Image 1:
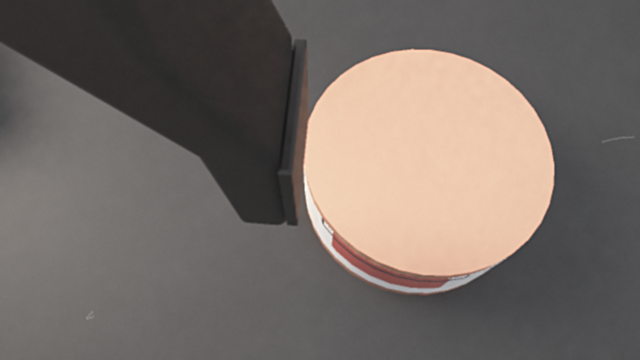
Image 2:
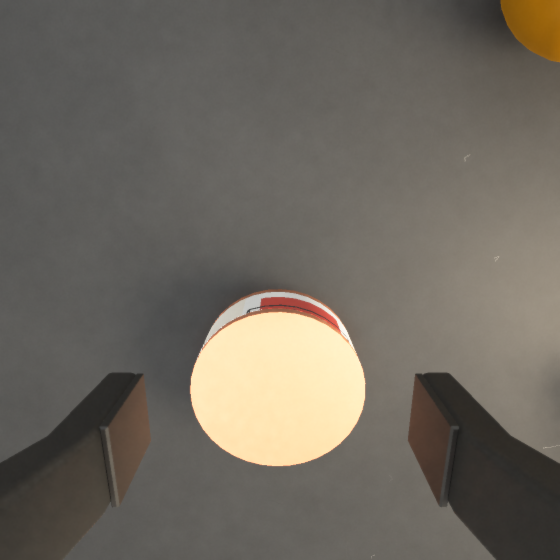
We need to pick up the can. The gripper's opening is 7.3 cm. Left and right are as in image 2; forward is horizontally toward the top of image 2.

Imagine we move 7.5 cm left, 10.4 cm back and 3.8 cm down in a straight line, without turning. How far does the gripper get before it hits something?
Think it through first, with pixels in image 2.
Path of the gripper's tip: [279, 407] to [112, 558]
Height above the table: 10.5 cm to 6.7 cm
Nothing is in the way.
Answer: All the way
